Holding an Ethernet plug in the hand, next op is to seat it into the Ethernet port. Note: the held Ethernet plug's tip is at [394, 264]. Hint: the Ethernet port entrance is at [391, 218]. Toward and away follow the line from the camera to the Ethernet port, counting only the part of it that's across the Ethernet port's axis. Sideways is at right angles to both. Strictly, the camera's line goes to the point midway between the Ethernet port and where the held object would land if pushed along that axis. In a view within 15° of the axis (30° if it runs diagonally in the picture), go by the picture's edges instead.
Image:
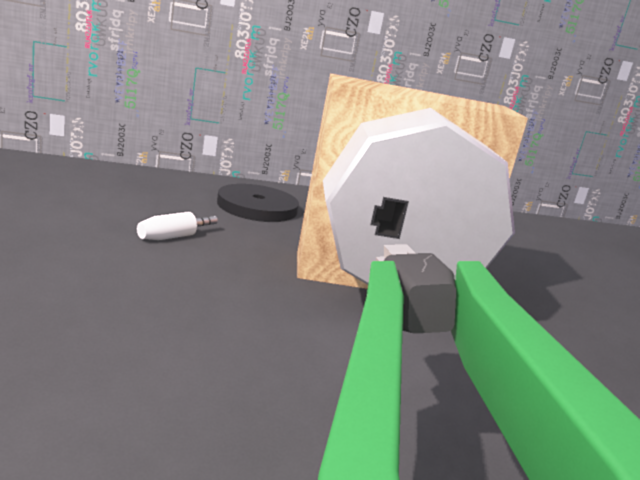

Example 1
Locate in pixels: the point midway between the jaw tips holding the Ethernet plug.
[423, 297]
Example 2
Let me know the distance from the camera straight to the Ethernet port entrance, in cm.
21.0 cm
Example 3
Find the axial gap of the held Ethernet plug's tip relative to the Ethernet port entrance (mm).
36.8
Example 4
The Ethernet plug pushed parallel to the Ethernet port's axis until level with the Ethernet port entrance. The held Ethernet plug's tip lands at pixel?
[379, 221]
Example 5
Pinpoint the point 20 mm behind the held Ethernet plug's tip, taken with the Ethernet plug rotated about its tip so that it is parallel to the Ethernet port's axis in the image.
[406, 295]
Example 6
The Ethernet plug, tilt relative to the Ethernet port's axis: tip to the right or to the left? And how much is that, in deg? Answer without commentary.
7° left
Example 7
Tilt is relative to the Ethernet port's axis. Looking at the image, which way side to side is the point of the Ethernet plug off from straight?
Left
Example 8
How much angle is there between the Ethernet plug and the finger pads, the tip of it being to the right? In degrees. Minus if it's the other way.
-7
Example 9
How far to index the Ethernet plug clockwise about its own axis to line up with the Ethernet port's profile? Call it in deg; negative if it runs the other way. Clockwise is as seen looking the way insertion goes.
10
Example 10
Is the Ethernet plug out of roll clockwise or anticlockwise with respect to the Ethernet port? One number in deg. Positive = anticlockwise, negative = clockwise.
10
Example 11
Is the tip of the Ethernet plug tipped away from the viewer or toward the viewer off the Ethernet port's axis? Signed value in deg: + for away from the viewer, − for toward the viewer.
4
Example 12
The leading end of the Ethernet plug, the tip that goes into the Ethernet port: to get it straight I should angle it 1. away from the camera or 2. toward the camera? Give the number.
2
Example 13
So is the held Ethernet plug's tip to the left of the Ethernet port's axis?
yes
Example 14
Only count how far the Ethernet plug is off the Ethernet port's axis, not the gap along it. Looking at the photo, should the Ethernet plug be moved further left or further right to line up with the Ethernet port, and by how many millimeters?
Further right, 4.2 mm
